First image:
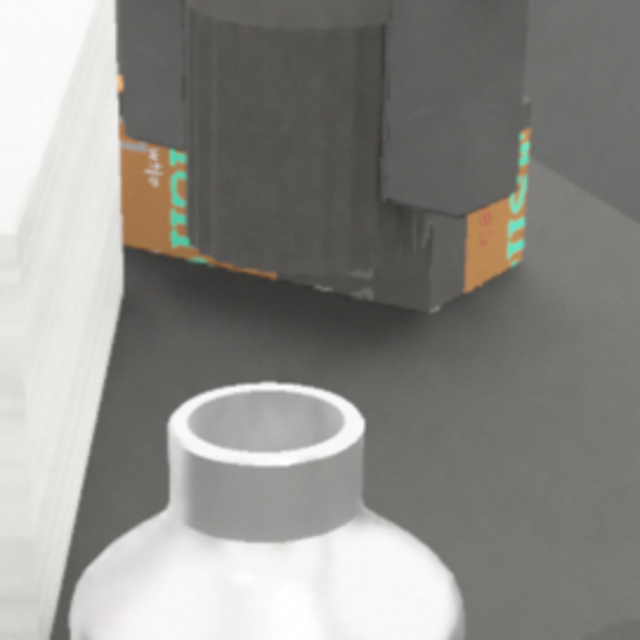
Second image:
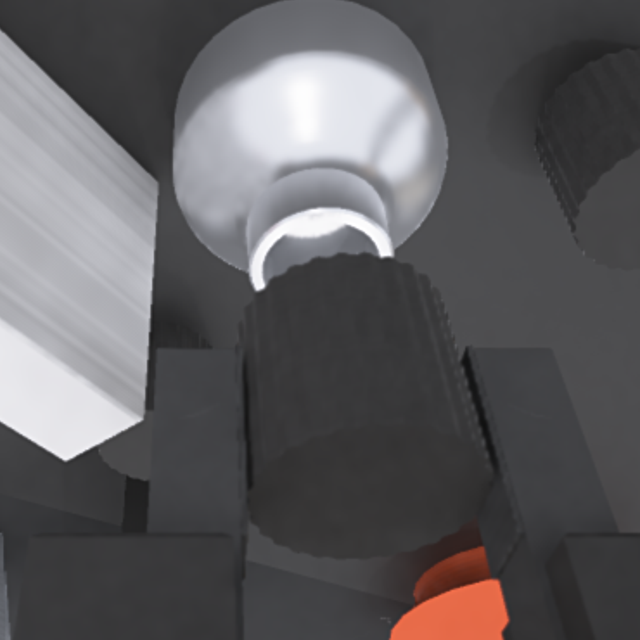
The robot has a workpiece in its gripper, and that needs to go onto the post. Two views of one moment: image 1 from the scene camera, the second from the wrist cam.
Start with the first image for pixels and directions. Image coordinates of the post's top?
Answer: (265, 420)
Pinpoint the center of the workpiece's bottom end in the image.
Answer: (306, 232)
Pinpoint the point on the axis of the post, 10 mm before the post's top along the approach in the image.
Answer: (266, 342)
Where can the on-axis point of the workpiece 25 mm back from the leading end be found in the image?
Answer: (312, 18)
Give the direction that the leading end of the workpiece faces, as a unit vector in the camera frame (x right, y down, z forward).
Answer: [0.03, 0.86, 0.51]
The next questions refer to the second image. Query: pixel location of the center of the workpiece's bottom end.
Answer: (340, 332)
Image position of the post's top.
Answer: (321, 268)
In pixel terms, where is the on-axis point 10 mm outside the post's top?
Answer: (326, 312)
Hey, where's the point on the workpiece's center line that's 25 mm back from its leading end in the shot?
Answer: (364, 481)
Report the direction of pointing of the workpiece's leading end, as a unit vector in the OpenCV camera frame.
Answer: [-0.01, -0.76, 0.65]
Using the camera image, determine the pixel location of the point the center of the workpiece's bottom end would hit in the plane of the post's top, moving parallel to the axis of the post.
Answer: (326, 233)
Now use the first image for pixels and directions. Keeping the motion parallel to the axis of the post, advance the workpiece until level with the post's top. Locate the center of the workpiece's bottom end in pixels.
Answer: (304, 401)
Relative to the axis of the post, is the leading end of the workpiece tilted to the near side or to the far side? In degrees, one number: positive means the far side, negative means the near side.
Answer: 0.1
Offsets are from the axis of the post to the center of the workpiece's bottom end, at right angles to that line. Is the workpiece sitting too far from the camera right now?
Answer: Yes
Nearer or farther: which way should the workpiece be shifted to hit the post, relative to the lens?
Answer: Nearer
